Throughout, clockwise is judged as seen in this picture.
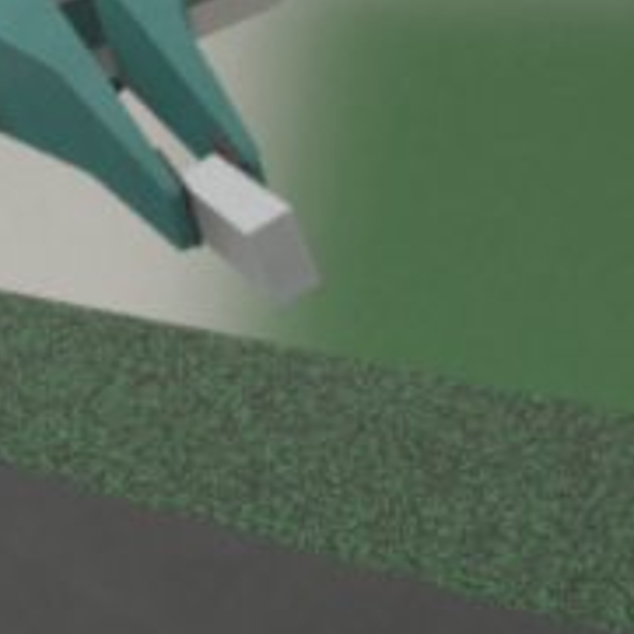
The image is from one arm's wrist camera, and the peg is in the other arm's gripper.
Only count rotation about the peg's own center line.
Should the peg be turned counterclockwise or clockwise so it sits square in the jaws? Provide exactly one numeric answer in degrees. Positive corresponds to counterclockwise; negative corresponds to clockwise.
-8
